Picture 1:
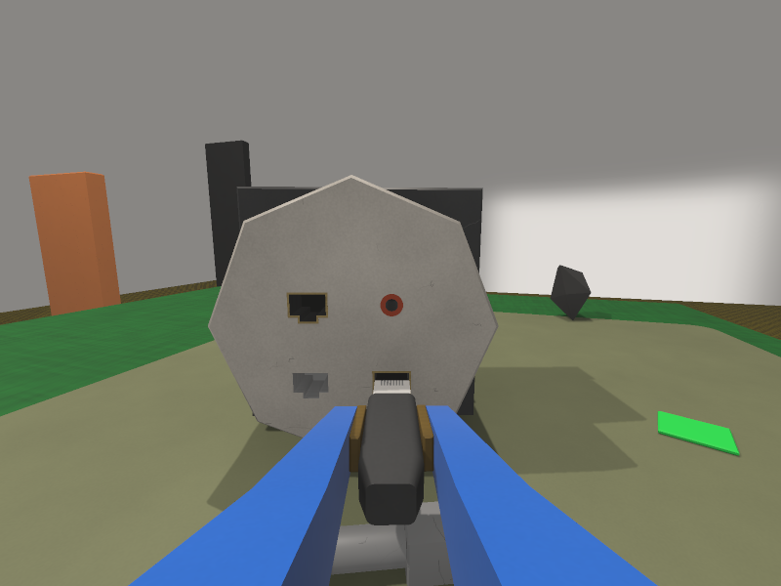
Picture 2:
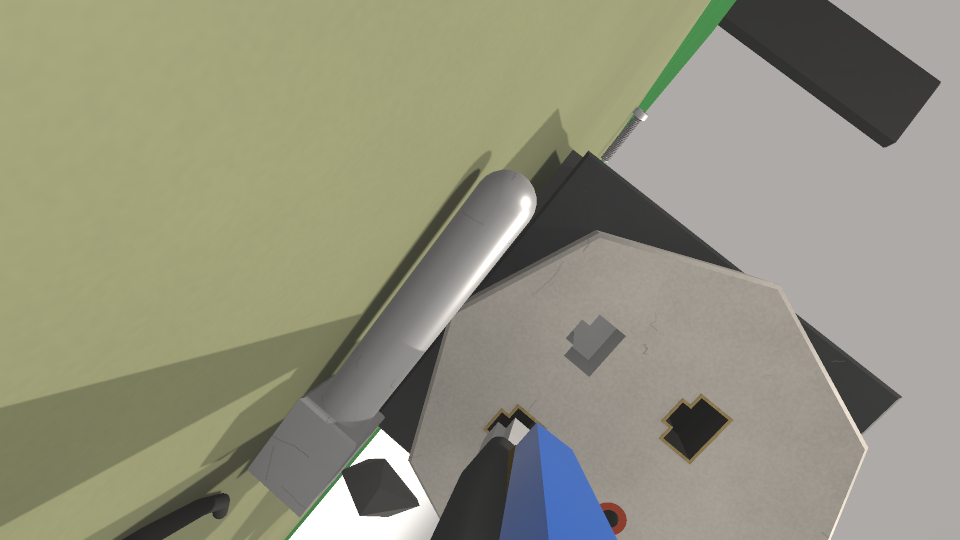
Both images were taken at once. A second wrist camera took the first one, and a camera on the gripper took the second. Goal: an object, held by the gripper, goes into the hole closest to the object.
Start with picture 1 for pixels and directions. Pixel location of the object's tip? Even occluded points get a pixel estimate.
[392, 389]

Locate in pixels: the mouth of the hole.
[391, 382]

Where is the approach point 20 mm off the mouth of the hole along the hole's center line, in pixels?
[391, 412]

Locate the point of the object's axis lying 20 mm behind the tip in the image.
[391, 421]

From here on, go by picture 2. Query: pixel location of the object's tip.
[510, 445]

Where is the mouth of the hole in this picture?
[513, 437]

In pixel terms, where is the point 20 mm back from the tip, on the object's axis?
[497, 488]

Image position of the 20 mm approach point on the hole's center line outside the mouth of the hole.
[501, 476]

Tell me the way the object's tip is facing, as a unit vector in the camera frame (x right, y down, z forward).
[0.18, -0.09, 0.98]

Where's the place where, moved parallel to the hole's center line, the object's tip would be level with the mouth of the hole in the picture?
[513, 437]

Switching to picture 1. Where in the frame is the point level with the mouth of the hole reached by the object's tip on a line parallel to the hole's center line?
[392, 383]

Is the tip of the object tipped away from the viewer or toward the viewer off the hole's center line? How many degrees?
0°

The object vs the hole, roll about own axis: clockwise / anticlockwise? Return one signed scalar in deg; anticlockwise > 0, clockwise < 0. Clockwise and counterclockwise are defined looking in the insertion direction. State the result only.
0

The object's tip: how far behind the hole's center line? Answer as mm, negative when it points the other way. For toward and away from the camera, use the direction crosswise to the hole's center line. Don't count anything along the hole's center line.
0
